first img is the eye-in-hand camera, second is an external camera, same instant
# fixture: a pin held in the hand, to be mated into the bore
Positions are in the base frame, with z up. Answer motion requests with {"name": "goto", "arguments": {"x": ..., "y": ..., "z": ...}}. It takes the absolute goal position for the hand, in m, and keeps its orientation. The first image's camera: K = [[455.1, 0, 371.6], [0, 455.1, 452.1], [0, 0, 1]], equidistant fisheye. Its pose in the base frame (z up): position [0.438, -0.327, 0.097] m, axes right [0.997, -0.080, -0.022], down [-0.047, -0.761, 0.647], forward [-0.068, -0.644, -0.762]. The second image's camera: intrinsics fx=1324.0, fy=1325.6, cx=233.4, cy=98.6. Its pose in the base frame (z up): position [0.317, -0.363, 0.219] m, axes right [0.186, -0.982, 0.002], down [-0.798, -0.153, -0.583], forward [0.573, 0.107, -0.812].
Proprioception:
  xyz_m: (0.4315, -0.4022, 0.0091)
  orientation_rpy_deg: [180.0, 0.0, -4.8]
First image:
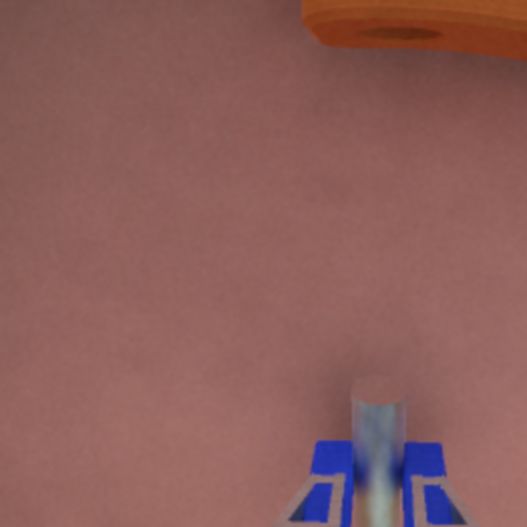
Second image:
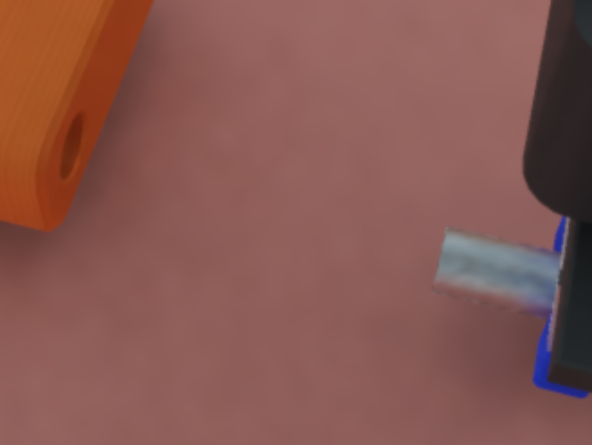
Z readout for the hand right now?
0.0091 m

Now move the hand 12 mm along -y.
{"name": "goto", "arguments": {"x": 0.4315, "y": -0.4142, "z": 0.0091}}
